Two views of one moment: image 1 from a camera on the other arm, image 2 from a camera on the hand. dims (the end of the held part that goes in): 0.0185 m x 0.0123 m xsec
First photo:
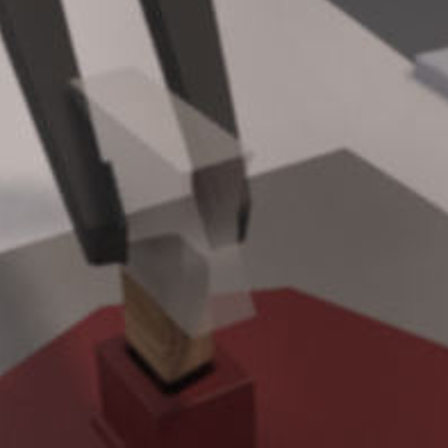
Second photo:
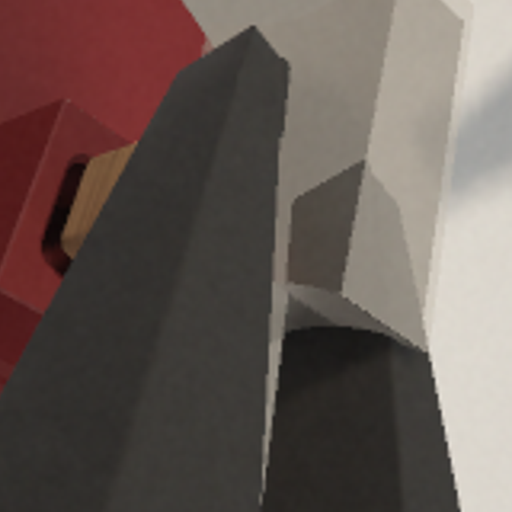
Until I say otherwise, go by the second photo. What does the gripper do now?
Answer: It's lined up and straight, so guide it straight in.
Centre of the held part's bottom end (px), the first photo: (172, 350)
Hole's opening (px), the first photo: (172, 359)
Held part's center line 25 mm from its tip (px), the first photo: (164, 244)
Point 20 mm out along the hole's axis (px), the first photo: (166, 277)
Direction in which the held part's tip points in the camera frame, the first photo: [0.01, 0.82, 0.58]
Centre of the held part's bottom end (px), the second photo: (107, 221)
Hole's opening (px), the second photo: (95, 225)
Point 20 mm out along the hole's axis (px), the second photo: (197, 195)
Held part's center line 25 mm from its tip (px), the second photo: (240, 182)
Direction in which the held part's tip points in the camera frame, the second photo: [-0.74, 0.30, 0.60]
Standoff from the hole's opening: 2.5 mm
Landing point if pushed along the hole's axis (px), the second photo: (96, 225)
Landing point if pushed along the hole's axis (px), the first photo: (172, 360)
